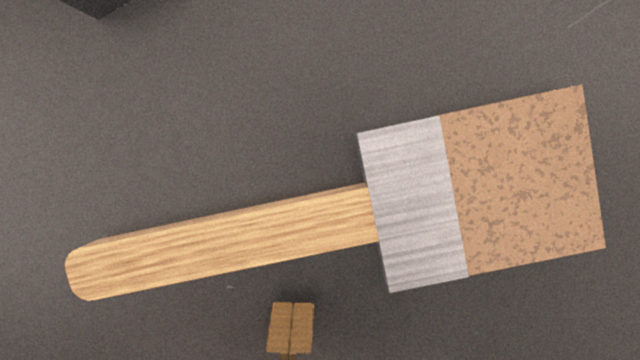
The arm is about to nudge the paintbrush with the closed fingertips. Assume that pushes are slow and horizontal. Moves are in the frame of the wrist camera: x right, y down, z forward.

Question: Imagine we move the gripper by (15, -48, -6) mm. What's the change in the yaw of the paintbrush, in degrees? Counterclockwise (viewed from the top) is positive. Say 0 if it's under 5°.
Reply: -23

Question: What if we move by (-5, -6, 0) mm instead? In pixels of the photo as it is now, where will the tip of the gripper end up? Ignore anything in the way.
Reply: (279, 295)

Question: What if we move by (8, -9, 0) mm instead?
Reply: (317, 284)

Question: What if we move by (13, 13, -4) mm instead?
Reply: (330, 352)

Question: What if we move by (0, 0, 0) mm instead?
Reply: (293, 312)
